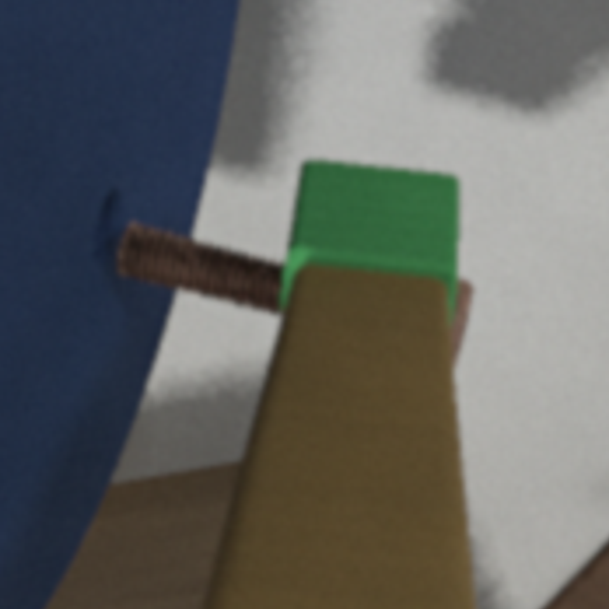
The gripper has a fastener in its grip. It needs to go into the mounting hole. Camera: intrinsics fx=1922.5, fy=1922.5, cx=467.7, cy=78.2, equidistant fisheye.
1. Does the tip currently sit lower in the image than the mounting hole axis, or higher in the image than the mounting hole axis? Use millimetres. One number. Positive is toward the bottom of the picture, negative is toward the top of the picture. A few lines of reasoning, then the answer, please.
Tip at [126, 248], mounting hole at [107, 227]
Gap along the axis ≈ 1.4 mm
Pushed straight in, it lands at [110, 244]
Its miss has a component of 16.1 px toward the bottom of the picture
Scale that way ≈ 11.46 px/mm
Offset = 16.1 / 11.46 = 1.4 mm
Final answer: 1.4
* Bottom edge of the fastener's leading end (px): [119, 275]
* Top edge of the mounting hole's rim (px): [114, 195]
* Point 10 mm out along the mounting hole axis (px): [217, 252]
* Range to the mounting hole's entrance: 16.7 cm
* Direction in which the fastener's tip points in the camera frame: [-0.97, -0.23, 0.10]
